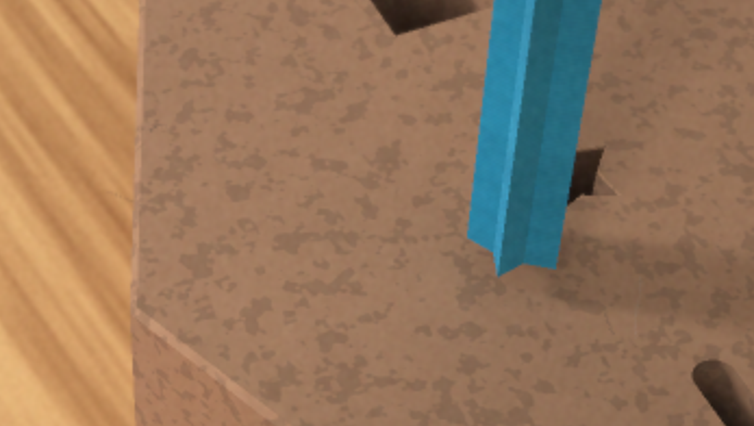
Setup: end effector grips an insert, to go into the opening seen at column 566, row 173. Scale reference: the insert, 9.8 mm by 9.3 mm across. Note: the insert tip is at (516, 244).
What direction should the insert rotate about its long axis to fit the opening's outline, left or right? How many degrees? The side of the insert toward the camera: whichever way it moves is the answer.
Right, 14°
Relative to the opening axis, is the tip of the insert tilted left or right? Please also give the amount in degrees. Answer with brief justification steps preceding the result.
Tip at (516, 244)
30 mm back along its center line: (547, 32)
If it were straight, that would be at (554, 21)
The difference has a component of 5.0 px left
At about 11.1 px/mm, that's 5.0 / 11.1 = 0.5 mm
Its top leans asin(0.5 / 30) = 1° that way, so its tip points right
Answer: Right, 1°
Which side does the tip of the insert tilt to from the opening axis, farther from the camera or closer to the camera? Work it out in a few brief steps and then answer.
If it were straight, the insert would be seen about 43° from end-on
It's seen about 40° from end-on
Its top leans 43 - 40 = 3° closer to the camera, so its tip points farther from the camera
Answer: Farther
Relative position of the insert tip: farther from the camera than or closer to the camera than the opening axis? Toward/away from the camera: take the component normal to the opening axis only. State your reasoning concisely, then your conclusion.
Tip at (516, 244), opening at (566, 173)
Gap along the axis ≈ 2.4 mm
Pushed straight in, it lands at (514, 260)
Its miss has a component of 94.0 px closer to the camera
Scale that way ≈ 6.85 px/mm
Offset = 94.0 / 6.85 = 13.7 mm
Answer: Closer
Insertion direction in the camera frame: [0.04, 0.61, 0.80]
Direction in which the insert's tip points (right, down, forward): [0.06, 0.57, 0.82]
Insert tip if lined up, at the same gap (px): (569, 157)
